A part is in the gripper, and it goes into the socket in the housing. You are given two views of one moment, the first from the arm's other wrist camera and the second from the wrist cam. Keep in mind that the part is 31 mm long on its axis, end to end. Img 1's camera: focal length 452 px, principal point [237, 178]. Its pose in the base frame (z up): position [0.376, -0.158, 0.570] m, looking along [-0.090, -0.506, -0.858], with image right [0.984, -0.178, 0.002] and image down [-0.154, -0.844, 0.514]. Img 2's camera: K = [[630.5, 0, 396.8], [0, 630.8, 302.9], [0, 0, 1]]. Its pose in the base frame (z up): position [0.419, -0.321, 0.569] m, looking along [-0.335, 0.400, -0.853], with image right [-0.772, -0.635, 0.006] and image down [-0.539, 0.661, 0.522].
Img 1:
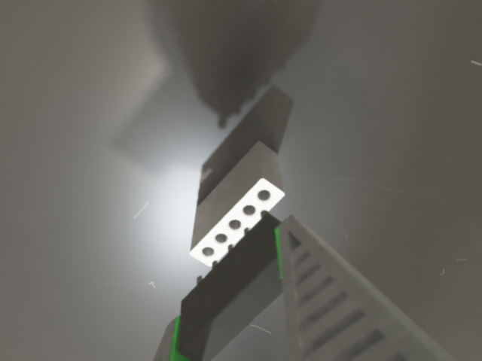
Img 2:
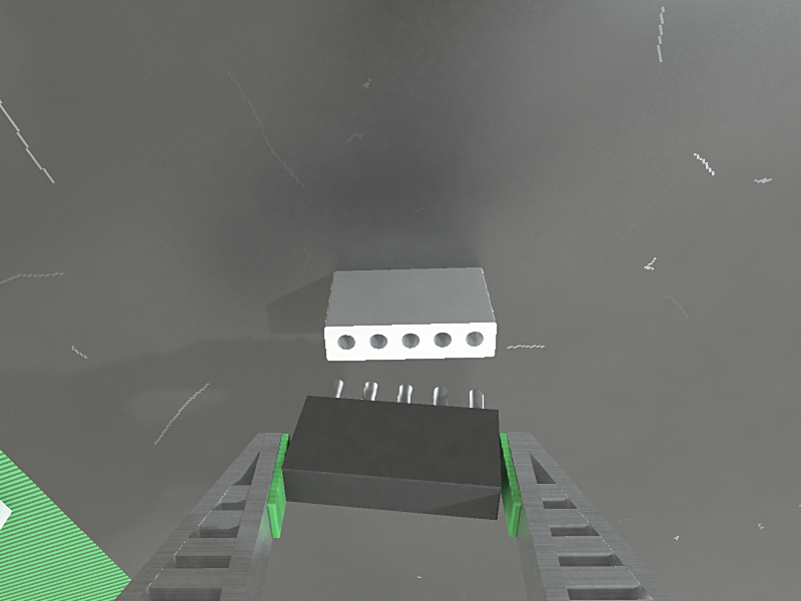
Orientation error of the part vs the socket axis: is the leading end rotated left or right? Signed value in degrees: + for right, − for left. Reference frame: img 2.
6.7

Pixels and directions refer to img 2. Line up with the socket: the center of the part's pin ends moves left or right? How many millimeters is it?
Right, 1 mm

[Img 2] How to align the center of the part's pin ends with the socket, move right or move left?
Right

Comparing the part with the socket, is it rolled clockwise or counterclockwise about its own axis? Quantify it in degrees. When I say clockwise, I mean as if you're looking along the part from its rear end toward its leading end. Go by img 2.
Clockwise, 1.6 degrees

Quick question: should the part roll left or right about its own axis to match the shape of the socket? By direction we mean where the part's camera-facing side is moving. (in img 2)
Left

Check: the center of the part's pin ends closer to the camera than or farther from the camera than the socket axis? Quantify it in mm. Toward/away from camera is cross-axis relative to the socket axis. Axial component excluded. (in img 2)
Farther, 2 mm

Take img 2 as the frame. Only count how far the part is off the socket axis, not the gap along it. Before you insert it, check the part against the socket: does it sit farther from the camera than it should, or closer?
Farther

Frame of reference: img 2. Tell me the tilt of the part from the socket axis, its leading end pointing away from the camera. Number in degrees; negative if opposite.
-0.2
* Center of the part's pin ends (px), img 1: [231, 247]
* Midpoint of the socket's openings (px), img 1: [235, 225]
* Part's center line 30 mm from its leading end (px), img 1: [238, 311]
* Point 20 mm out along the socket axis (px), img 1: [234, 263]
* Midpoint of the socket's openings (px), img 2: [410, 342]
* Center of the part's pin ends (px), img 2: [405, 389]
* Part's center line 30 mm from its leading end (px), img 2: [390, 490]
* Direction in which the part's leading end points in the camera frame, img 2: [0.11, -0.52, 0.84]
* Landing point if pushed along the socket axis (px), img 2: [404, 350]
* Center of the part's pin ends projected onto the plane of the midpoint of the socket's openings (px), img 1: [232, 219]

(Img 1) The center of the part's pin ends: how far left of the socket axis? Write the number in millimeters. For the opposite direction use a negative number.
1

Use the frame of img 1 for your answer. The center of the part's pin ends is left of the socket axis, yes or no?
Yes
